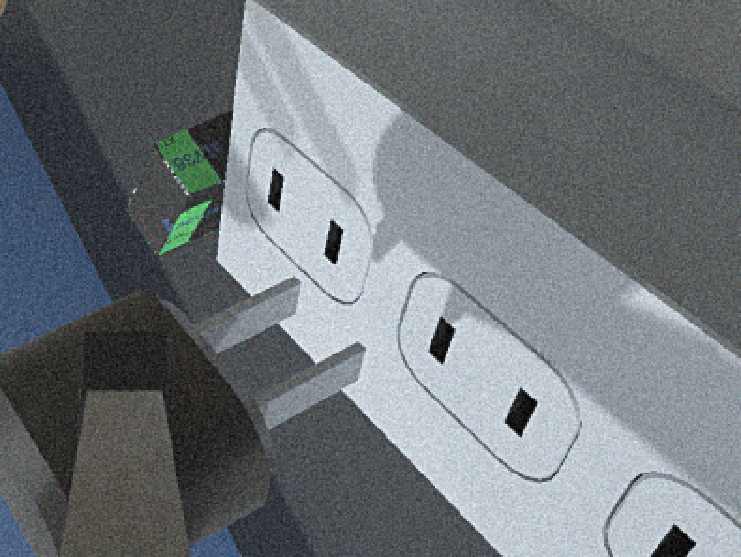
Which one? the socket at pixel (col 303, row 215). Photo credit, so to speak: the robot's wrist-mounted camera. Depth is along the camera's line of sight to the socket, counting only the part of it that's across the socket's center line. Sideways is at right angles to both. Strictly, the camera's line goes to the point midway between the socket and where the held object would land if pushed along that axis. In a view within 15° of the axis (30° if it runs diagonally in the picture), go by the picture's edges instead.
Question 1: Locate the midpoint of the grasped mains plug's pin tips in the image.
(327, 325)
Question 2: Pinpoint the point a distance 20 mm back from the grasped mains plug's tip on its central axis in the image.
(201, 391)
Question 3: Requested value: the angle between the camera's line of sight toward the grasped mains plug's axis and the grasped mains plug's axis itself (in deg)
60.9
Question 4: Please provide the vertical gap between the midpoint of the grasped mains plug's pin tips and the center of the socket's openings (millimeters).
10.4
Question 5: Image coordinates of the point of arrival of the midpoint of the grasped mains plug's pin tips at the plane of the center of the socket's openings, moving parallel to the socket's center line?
(386, 293)
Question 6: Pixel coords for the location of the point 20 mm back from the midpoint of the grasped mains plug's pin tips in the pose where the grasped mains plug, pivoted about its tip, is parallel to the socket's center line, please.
(204, 394)
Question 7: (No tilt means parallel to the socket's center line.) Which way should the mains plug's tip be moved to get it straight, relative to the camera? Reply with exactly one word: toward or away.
away
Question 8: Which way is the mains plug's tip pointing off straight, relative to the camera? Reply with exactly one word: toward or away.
toward
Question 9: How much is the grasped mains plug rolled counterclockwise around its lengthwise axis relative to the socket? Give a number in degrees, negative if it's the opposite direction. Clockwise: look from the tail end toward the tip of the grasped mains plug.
0.7
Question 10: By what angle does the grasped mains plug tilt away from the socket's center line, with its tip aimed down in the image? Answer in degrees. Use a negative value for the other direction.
1.5
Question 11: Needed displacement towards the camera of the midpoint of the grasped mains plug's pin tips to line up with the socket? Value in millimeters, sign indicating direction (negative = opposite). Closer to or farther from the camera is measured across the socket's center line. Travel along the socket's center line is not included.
-8.4
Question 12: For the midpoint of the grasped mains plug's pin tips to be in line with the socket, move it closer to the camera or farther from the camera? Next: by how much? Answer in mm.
8.4 mm farther
